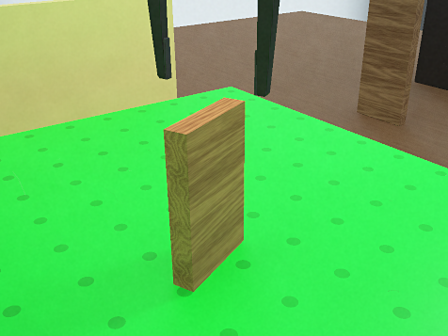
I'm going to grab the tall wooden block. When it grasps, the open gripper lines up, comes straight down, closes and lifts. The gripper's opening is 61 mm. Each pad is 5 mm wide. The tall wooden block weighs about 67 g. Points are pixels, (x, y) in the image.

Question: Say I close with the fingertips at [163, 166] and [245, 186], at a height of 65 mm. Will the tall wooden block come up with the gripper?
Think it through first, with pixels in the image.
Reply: Way in: clear.
The fingers overlap it by 42 mm from their tips.
Width at the pads: 15 mm
Once gripped, the pads press on it head-on.
Weight: about 67 g
Center of mass: [209, 192], 0 mm horizontally from the middle of where it's gripped
The pads can hold that.
Answer: Yes.
